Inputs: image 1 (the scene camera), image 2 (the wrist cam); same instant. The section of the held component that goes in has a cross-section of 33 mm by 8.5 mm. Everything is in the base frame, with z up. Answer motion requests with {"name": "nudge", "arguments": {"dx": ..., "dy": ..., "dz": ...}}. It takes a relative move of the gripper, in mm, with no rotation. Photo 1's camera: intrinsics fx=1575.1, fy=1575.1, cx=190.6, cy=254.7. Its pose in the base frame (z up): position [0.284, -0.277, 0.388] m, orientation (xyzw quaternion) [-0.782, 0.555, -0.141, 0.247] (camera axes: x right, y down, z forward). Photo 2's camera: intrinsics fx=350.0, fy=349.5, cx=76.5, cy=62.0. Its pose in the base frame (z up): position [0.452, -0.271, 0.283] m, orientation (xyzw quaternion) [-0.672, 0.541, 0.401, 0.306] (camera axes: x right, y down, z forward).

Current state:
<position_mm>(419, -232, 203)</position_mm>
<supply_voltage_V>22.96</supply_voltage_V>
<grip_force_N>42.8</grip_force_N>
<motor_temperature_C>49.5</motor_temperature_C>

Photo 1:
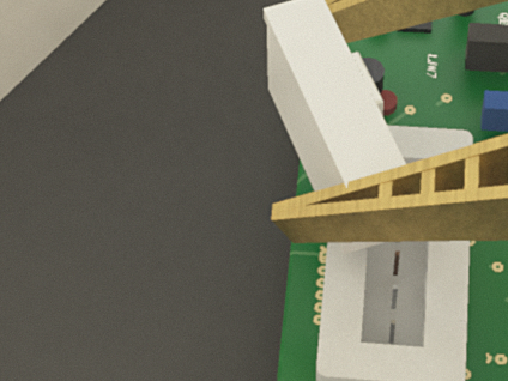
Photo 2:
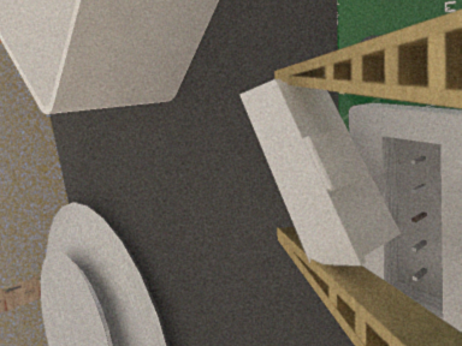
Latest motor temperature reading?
49.5 C
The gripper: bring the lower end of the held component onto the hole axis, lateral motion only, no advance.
{"name": "nudge", "arguments": {"dx": -9, "dy": -13, "dz": 0}}
